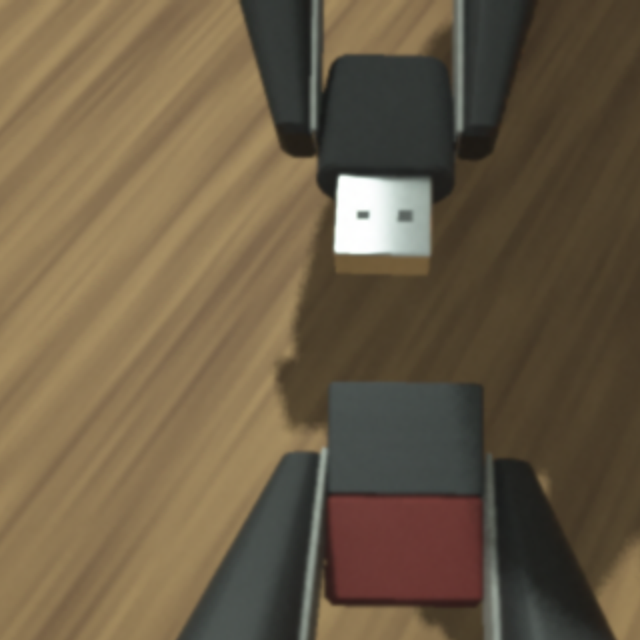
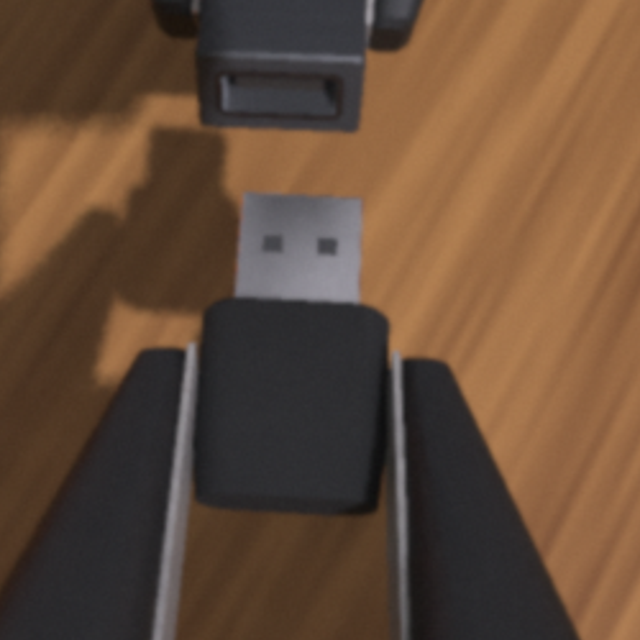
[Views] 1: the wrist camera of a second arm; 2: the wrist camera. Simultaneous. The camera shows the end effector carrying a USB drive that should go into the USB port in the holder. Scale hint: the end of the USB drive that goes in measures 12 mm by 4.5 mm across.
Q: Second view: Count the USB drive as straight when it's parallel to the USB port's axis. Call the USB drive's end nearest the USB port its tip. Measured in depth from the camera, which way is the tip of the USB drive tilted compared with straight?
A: Toward the camera
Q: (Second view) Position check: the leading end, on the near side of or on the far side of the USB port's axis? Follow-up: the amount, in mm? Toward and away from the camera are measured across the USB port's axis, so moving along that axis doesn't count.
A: 0 mm
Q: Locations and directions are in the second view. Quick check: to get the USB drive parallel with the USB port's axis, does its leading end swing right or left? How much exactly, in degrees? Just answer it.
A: 0°
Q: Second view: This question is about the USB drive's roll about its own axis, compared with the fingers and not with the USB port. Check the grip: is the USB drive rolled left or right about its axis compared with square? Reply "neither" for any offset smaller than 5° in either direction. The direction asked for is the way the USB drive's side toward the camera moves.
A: neither
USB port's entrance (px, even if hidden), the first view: x=405, y=392
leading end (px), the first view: x=382, y=264
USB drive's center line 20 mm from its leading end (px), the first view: x=386, y=137
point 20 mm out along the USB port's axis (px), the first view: x=407, y=236
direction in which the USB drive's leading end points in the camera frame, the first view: [-0.02, 0.94, -0.34]
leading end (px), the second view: x=302, y=205
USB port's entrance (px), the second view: x=279, y=95
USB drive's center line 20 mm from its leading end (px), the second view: x=292, y=392
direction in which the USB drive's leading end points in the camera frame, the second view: [0.05, -0.94, 0.33]
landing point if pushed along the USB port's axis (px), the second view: x=307, y=94
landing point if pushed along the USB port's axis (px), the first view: x=381, y=391
